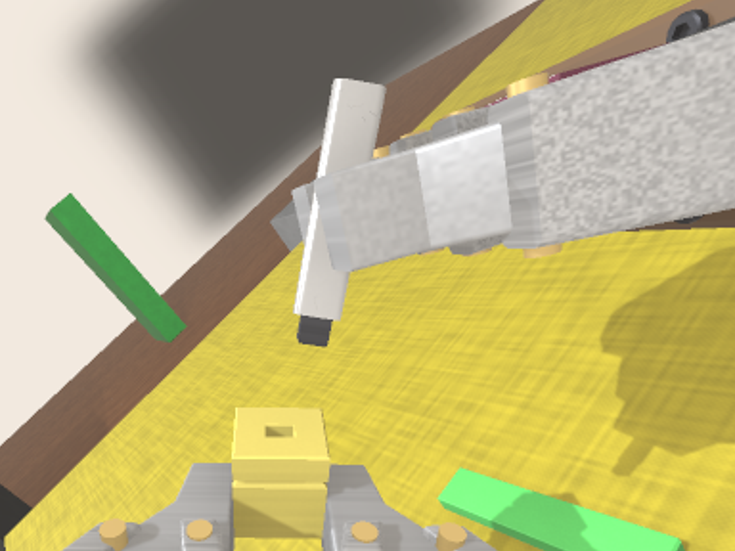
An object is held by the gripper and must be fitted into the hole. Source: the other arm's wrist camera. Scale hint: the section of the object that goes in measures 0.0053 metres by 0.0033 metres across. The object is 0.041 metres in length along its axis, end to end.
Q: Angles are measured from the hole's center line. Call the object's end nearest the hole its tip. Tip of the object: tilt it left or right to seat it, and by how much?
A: Right by 7.2°
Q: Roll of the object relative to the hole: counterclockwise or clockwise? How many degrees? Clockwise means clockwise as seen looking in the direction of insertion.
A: Hard to tell from this view: probably between 20.0 degrees clockwise and 7.0 degrees counterclockwise. I'd look again from closer, or from another side.
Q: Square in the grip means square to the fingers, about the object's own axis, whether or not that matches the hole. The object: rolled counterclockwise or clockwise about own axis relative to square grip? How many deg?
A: Hard to tell from this view: probably between 29.0 degrees clockwise and 1.0 degrees clockwise. A closer look or another angle would help.
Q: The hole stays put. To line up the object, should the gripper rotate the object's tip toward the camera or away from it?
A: Rotate the tip 19.8° away from the camera.
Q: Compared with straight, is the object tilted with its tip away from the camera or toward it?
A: It's tilted with its tip toward the camera.
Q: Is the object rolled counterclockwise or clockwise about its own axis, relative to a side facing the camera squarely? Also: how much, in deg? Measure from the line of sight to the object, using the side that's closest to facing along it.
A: Can't tell exactly from this view: probably between 3.0 degrees clockwise and 25.0 degrees counterclockwise. I'd look again from closer, or from another side.
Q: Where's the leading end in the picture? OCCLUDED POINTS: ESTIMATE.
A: (311, 344)
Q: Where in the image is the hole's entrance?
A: (279, 430)
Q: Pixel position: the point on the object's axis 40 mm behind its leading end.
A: (357, 96)
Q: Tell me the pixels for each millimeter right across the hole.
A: 5.0
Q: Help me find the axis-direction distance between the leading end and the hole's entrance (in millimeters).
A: 19.4 mm
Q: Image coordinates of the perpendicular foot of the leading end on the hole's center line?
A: (282, 343)
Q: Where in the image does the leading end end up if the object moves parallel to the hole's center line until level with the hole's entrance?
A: (305, 430)
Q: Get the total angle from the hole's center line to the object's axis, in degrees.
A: 21.0 degrees
